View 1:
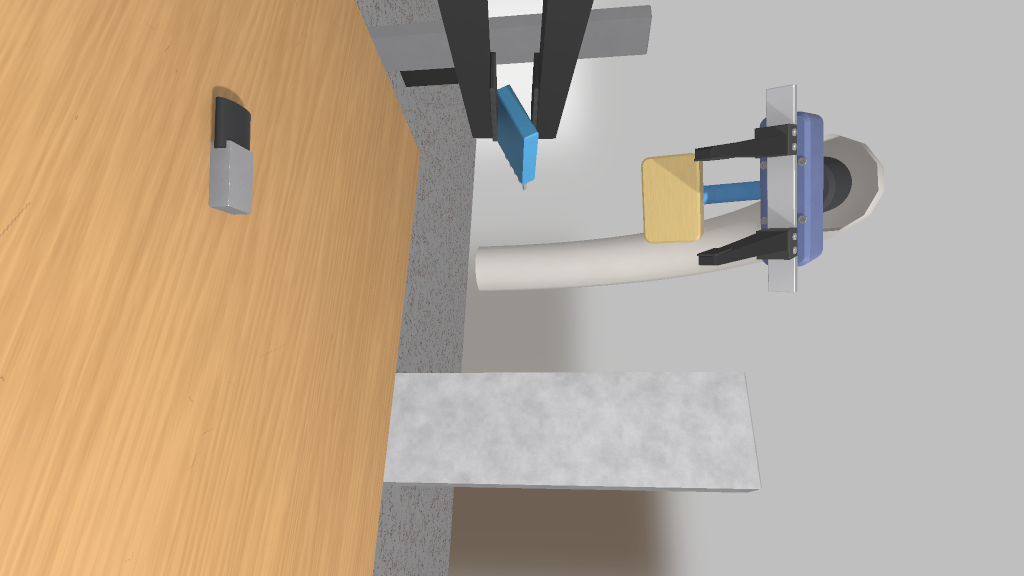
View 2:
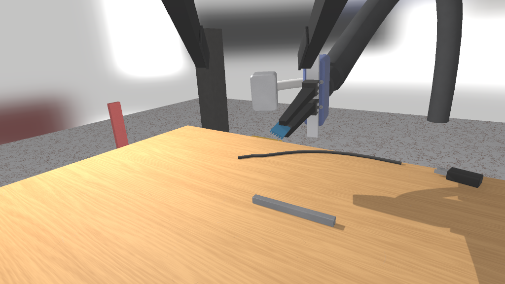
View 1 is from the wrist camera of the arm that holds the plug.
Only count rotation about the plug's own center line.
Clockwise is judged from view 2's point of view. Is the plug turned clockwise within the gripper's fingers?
Yes
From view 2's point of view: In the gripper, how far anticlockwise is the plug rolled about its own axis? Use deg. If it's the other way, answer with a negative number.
-28
